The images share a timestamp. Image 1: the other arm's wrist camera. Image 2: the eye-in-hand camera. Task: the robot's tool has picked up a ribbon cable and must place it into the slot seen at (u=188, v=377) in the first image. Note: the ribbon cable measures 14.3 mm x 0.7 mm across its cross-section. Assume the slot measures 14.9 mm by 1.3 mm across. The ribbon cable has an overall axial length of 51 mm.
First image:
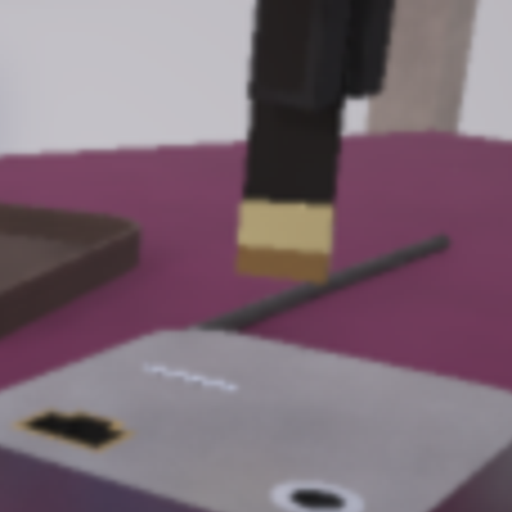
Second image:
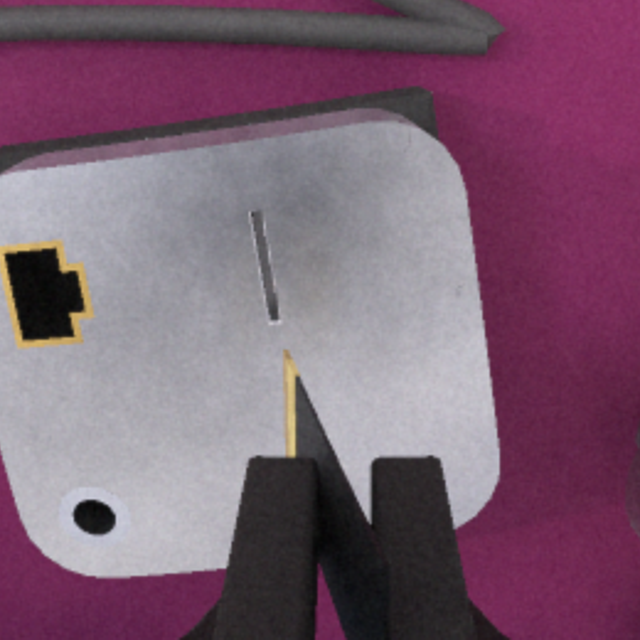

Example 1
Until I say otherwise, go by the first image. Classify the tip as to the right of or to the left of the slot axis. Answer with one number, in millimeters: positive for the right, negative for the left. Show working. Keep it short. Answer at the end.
Tip at (280, 278), slot at (188, 377)
Gap along the axis ≈ 16.9 mm
Pushed straight in, it lands at (267, 395)
Its miss has a component of 80.3 px to the right
Scale that way ≈ 7.05 px/mm
Offset = 80.3 / 7.05 = 11.4 mm
Answer: 11.4
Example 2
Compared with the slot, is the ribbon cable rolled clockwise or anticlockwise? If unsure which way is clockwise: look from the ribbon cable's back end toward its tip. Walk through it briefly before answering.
Across its tip, its midline runs from (236, 273) to (326, 283)
Matched to the slot, that would run from (232, 273) to (330, 283)
So it's rolled about 9° clockwise
Answer: Clockwise
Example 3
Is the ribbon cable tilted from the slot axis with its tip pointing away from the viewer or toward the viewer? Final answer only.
Toward
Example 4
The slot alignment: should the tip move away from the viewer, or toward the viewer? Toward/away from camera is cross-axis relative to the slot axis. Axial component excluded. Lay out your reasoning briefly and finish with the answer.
The first image: tip at (280, 278), slot at (188, 377)
The second image: tip at (287, 409), slot at (265, 267)
Let g be the gap along the axis, d the offset away from the first image's camera, and s the offset to the right in the first image
s ≈ 11.4 mm
In the first image it looks 14.5 mm out along the axis: 0.95 g + 0.3 d - 0.01 s = 14.5
In the second image it looks 2.7 mm across the axis (right is positive): 0.8 d + 0.6 s = 2.7
Solving: g = 17.0 mm, d = -5.2 mm
Answer: Away
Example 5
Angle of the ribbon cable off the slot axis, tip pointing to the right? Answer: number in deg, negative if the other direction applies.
1
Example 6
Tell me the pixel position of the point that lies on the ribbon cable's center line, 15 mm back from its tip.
(290, 165)
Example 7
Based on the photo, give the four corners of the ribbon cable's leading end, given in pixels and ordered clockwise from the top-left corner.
(235, 273), (238, 273), (327, 283), (324, 283)
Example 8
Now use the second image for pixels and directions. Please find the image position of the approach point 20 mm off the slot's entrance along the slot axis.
(264, 316)
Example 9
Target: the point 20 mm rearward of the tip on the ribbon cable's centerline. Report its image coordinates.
(312, 477)
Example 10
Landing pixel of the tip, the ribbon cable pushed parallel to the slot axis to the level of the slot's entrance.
(284, 357)
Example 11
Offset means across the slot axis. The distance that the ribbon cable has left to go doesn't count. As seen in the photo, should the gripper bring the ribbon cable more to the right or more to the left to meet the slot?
It should bring it more to the left.
